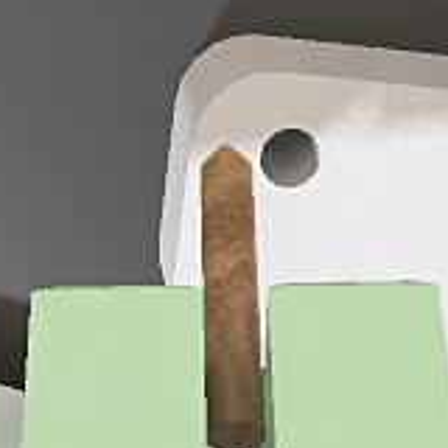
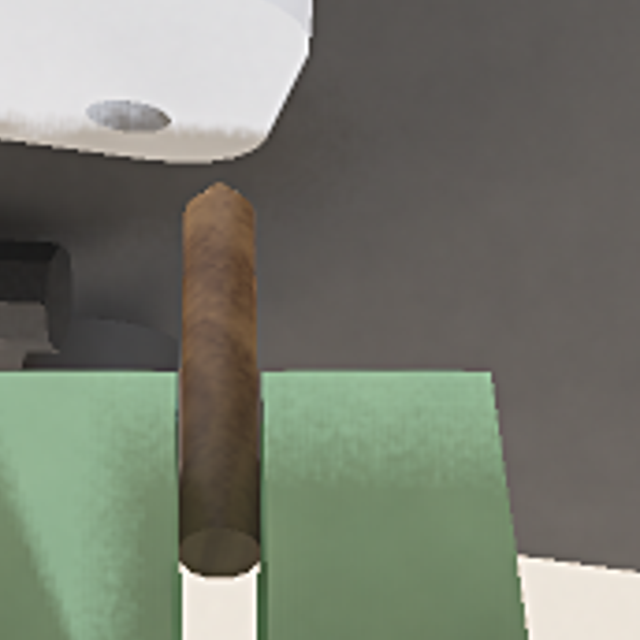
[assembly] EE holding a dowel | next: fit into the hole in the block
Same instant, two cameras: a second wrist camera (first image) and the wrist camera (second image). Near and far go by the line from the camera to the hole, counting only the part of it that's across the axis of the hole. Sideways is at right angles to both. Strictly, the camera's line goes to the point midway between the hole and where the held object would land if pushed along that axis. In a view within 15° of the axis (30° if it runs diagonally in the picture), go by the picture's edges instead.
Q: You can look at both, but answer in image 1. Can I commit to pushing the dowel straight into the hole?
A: No. Tilt the dowel's back end 17° to the right and 25° nearer to the camera, pivoting on its tip. Shift the dowel 5 mm to the right and 5 mm further from the camera. Then slide it straight in.
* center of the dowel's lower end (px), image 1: (225, 147)
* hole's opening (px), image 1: (290, 158)
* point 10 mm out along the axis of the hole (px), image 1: (307, 189)
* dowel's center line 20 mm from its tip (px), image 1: (231, 310)
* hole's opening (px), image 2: (128, 116)
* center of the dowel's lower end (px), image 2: (219, 188)
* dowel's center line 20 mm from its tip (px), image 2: (219, 389)
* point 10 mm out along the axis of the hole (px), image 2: (112, 247)
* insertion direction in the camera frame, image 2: [0.10, -0.96, 0.27]
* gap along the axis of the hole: 4 mm
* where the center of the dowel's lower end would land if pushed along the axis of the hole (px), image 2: (224, 138)
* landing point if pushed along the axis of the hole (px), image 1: (220, 136)
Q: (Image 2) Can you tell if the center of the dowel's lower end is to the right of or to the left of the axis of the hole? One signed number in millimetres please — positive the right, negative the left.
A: 7
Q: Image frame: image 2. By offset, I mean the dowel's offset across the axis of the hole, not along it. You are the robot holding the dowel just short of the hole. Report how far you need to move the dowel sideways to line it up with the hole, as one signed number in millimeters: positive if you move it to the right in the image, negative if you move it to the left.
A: -7 mm
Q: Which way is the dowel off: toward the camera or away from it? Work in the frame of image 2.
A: Away from the camera, 2 mm.
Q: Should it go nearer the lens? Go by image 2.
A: Yes
